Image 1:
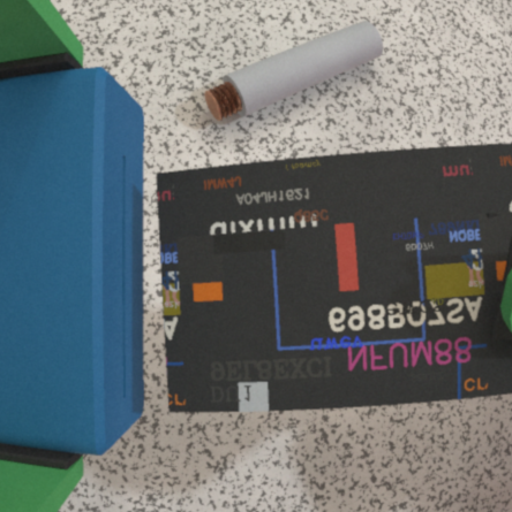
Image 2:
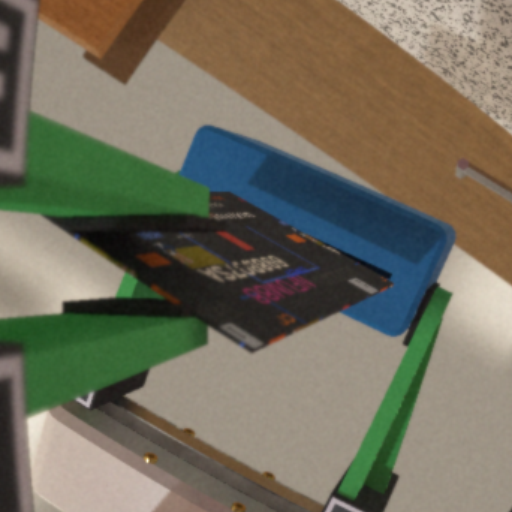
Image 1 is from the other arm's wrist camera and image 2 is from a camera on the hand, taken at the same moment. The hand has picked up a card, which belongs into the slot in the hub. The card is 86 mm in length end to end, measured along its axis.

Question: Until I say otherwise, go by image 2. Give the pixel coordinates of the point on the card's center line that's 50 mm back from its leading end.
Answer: (221, 249)

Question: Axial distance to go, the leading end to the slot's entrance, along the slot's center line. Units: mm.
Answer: 8.5 mm

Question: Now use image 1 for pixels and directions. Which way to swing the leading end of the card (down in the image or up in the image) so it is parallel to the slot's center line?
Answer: Up

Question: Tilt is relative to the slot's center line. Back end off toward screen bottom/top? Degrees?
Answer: Toward screen top, 4°

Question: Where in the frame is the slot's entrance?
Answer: (123, 277)

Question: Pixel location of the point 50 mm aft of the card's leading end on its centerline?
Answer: (392, 277)

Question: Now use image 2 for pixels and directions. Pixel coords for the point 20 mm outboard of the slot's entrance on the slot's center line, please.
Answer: (283, 238)

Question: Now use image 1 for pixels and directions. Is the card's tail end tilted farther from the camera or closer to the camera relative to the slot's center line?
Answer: Closer

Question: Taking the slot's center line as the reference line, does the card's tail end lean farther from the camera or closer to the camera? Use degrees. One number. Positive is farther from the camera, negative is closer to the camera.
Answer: -4

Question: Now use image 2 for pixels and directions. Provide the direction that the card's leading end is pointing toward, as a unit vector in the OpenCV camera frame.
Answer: [0.32, -0.10, 0.94]

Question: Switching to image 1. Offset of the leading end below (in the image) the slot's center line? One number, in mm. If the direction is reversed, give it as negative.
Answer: 3.2

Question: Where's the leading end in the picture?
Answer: (162, 292)

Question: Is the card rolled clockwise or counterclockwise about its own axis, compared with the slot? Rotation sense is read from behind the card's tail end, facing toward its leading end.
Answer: Clockwise

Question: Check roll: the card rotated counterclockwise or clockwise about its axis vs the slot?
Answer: Clockwise

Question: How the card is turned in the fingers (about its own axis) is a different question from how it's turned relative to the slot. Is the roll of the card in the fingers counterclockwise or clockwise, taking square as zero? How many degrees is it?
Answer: Clockwise, 28°

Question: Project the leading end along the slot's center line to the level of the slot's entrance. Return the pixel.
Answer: (125, 291)

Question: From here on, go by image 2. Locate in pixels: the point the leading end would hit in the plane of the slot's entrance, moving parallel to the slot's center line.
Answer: (316, 236)

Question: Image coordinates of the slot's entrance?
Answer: (304, 236)

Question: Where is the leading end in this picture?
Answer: (308, 236)

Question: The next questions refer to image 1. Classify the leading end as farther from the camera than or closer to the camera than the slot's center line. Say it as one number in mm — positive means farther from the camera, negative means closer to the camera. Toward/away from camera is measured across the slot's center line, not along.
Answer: 1.7

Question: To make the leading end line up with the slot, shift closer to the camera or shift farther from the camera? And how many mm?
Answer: Closer, 1.7 mm

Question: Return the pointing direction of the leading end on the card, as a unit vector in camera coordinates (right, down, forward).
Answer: [-0.96, 0.07, 0.26]

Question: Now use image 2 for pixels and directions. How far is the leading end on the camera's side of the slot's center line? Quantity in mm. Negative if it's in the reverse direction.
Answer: 3.6

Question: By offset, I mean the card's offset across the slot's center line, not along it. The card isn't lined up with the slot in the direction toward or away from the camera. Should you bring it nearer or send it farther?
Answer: Farther
